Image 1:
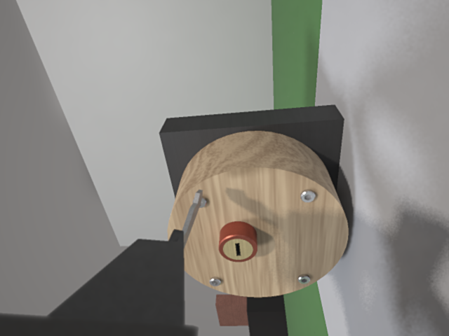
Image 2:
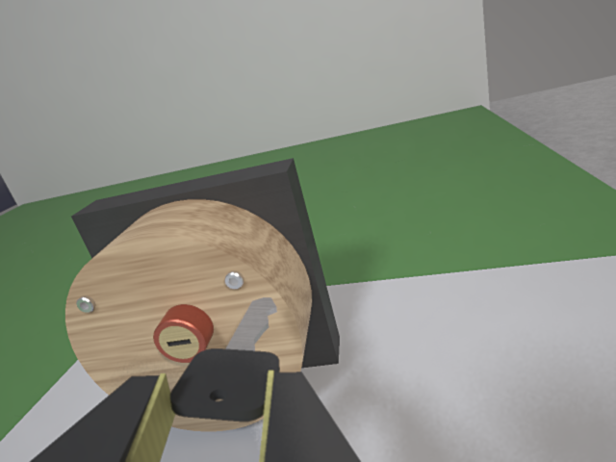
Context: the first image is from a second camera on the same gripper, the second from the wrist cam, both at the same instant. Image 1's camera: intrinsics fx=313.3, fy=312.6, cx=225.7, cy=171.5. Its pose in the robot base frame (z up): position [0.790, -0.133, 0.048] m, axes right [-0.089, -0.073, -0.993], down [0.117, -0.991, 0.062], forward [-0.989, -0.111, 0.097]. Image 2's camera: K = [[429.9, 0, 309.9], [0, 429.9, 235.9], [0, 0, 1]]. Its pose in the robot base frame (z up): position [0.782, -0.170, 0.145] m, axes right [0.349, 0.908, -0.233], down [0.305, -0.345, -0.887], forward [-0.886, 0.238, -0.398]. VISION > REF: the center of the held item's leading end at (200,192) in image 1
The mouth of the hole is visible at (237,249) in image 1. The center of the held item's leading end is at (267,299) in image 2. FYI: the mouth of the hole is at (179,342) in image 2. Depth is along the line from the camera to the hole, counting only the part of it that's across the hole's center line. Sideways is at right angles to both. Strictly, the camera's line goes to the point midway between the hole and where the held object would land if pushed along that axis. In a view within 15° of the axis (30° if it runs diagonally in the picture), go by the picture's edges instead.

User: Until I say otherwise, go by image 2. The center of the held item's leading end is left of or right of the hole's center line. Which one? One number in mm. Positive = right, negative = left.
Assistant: 21.5

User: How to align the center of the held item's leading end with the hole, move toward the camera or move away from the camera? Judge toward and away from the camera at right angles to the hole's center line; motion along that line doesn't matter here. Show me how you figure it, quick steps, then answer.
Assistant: Image 2: leading end at (267,299), hole at (179,342)
Image 1: leading end at (200,192), hole at (237,249)
Let g be the gap along the axis, d the offset away from image 2's camera, and s the offset to the right in image 2
s ≈ 21.5 mm
In image 2 it looks -24.4 mm out along the axis: 0.7 g + 0.71 d - 0.06 s = -24.4
In image 1 it looks -16.7 mm across the axis (right is positive): 0.84 d + 0.54 s = -16.7
Solving: g = 1.2 mm, d = -33.7 mm
Final answer: away

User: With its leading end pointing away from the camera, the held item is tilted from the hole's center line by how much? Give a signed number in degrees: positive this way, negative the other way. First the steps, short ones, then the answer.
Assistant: If it were straight, the held item would be seen about 36° from end-on
It's seen about 30° from end-on
Its back end leans 36 - 30 = 6° toward the camera, so its leading end points away from the camera
Final answer: 6

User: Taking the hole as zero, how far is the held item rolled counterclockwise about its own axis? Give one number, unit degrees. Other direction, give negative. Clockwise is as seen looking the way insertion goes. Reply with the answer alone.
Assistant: -12

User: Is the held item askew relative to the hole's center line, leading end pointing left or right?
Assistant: right

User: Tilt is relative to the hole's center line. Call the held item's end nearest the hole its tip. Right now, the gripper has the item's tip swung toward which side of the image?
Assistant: Right
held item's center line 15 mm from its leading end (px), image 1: (191,215)
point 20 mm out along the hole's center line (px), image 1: (237,283)
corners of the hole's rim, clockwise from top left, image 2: (166,341), (189,338), (191,343), (168,346)
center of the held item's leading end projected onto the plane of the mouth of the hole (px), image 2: (268,297)
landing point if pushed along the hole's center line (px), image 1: (201,190)

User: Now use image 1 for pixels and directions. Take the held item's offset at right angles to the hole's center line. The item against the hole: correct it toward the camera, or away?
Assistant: away

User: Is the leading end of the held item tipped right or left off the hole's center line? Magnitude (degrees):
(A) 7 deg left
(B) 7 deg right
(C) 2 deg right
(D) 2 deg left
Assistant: B

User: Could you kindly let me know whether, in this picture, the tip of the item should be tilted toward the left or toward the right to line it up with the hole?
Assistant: The tip should be tilted toward the left.
